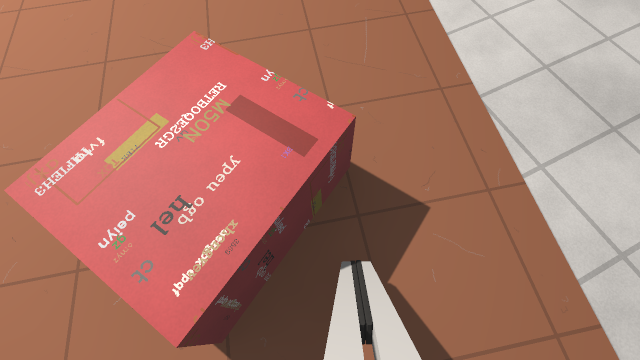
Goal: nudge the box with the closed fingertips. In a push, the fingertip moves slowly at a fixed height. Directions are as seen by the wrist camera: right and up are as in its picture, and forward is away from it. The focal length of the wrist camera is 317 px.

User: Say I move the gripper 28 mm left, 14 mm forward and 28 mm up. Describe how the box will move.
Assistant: It slides, and turns counterclockwise by about 10° (seen from above).

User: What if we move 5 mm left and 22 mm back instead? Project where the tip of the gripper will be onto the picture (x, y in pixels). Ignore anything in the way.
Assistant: [348, 288]

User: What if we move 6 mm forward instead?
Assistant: [354, 264]
